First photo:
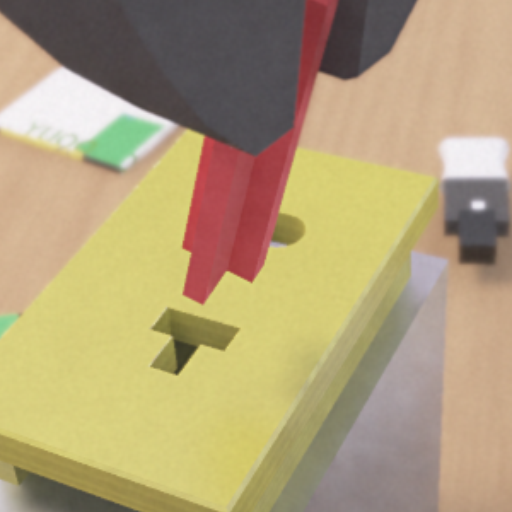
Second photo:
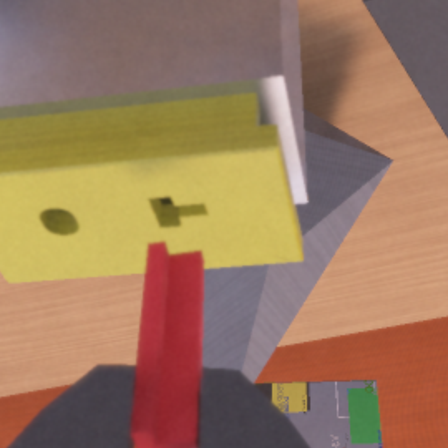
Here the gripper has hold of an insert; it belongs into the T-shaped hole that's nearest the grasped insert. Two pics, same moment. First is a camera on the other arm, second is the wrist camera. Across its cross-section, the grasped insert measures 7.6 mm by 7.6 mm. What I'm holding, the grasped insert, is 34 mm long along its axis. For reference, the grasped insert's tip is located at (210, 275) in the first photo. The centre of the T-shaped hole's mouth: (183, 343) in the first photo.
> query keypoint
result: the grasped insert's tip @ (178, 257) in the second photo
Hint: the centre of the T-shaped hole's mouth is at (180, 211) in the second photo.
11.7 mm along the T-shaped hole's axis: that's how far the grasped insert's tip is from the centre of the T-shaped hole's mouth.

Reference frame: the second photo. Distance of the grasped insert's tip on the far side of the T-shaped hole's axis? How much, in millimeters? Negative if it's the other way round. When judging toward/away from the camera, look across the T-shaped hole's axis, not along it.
-5

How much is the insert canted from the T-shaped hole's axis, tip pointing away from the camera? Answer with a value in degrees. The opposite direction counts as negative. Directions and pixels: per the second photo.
17

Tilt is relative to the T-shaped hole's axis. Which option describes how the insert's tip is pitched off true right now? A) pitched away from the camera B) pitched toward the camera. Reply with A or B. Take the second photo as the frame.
A

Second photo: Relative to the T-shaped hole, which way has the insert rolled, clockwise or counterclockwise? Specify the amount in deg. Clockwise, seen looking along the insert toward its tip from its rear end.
Counterclockwise, 1 degree
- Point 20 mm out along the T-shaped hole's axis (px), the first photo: (162, 185)
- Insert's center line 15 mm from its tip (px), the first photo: (235, 167)
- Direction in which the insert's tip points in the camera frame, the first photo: [-0.13, 0.62, 0.77]
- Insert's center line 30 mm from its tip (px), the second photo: (169, 419)
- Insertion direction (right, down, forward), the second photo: [0.03, -0.77, 0.64]
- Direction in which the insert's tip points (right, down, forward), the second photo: [0.02, -0.55, 0.84]
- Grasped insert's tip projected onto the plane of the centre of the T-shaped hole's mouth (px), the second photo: (181, 193)
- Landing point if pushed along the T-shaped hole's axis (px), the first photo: (220, 364)

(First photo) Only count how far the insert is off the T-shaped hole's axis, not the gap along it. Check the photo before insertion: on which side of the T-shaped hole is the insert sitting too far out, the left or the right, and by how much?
The right, 3 mm

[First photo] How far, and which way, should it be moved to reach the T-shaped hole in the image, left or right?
3 mm left
